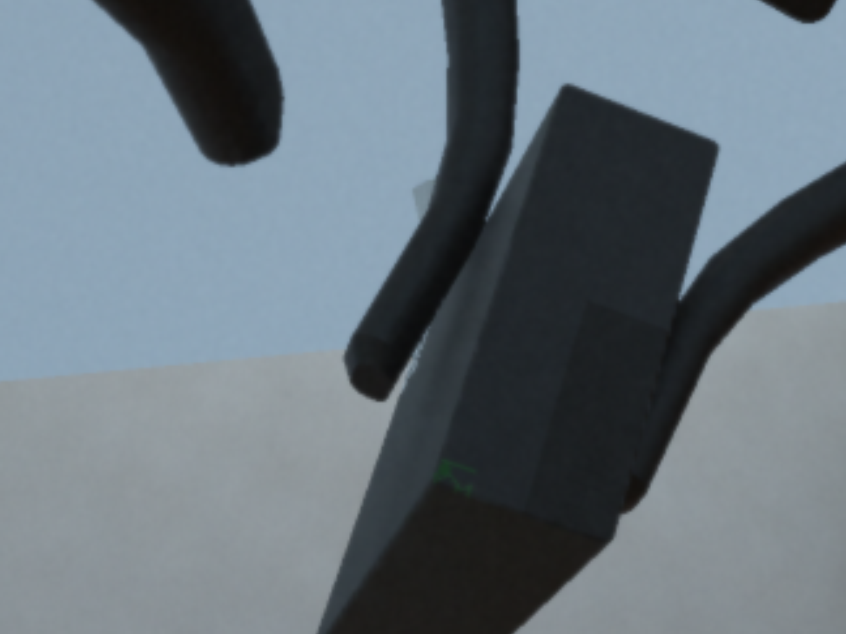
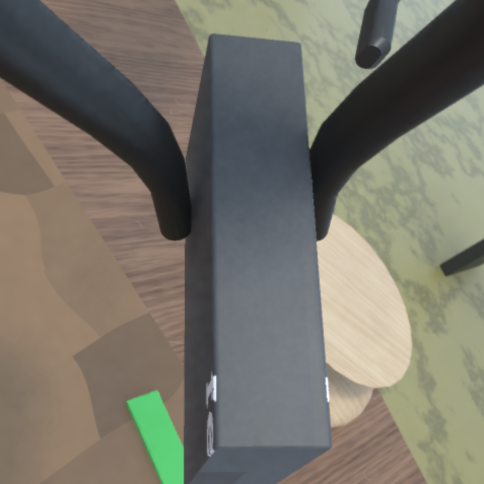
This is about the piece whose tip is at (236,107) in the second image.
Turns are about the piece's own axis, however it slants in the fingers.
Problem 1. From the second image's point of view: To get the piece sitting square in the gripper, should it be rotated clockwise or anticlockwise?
anticlockwise
